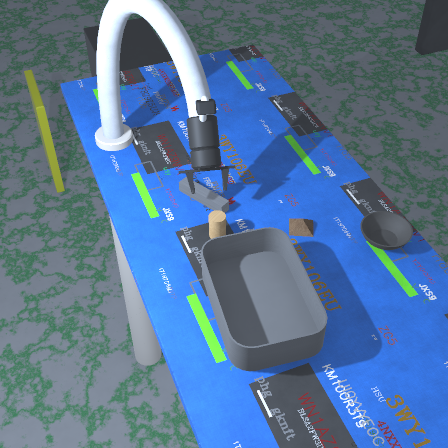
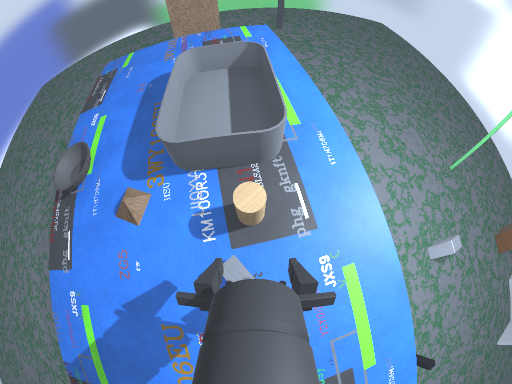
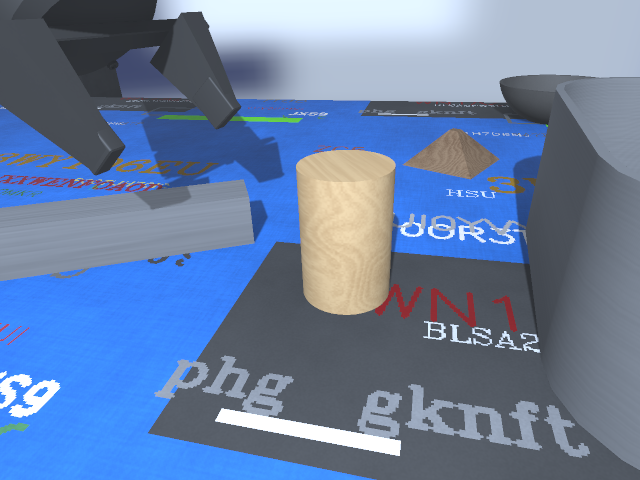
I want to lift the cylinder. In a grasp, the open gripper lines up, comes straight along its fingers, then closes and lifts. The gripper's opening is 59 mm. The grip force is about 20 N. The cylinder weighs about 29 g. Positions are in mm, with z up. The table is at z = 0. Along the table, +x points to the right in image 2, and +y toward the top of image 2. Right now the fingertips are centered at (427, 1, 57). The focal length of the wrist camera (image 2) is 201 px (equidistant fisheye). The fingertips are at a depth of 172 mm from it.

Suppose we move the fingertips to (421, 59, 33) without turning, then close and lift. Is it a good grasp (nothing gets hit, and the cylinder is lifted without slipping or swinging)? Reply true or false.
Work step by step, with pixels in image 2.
Open fingertips: (223, 211) and (277, 212)
Their height above the table: 33 mm
Way in: clear.
The fingers overlap it by 18 mm from their tips.
Width at the pads: 31 mm
Once gripped, the pads press on it about 20° from head-on.
Weight: about 29 g
Center of mass: (250, 205)
The pads can hold that.
Answer: true

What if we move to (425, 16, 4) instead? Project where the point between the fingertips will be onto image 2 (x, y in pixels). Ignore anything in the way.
(254, 255)

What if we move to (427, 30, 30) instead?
(255, 238)
